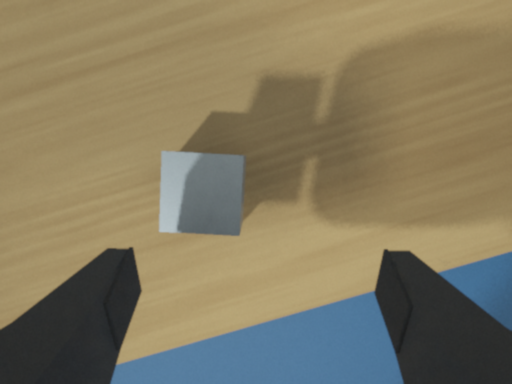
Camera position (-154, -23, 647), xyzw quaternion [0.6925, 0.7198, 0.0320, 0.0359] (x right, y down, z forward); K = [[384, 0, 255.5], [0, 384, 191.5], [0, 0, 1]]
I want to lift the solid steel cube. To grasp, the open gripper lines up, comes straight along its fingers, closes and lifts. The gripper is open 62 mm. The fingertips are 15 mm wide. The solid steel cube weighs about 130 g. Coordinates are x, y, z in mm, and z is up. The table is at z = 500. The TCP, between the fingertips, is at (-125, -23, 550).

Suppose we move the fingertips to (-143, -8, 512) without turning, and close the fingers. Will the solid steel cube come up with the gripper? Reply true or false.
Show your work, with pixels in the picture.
Open fingertips: (212, 187) and (388, 188)
Their height above the table: 12 mm
Way in: a finger hits the solid steel cube at (206, 233).
Answer: false

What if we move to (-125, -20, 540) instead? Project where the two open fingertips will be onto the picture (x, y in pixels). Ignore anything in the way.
(159, 259) and (377, 261)

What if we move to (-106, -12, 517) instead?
(198, 295) and (377, 296)

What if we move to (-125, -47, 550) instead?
(42, 265) and (282, 267)

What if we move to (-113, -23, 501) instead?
(177, 260) and (337, 261)
